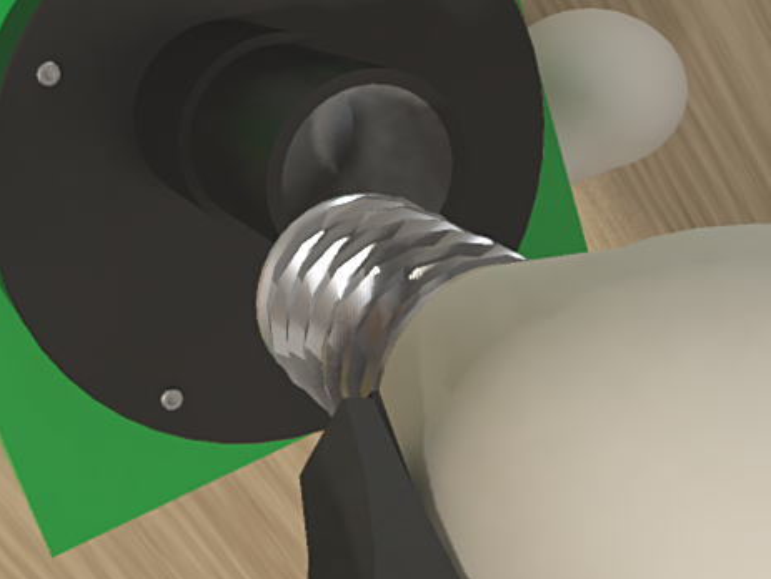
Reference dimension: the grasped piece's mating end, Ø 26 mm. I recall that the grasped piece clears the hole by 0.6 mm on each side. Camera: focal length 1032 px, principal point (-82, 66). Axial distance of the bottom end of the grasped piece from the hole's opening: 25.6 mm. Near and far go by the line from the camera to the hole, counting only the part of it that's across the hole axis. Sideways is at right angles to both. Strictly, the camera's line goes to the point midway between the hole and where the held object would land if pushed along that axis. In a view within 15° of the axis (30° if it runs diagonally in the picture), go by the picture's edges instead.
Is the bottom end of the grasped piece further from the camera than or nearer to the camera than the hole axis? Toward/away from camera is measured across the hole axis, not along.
nearer
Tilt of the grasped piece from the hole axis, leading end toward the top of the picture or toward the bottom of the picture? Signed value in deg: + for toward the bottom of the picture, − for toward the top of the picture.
-1
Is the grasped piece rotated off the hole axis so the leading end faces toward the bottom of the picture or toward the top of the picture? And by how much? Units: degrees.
up, 1°
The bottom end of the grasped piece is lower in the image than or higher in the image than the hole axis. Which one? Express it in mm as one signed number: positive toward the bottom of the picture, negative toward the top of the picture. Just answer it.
14.6
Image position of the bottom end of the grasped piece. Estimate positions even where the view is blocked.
(350, 290)
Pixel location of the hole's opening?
(368, 175)
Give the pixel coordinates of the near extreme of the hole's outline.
(294, 135)
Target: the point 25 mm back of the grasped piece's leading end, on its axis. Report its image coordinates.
(493, 386)
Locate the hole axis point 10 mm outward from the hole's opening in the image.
(410, 193)
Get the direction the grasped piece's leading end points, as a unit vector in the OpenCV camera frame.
[-0.16, -0.17, 0.97]
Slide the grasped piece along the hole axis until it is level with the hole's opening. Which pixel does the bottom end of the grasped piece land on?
(251, 226)
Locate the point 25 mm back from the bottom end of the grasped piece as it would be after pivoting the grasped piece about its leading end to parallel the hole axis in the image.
(494, 382)
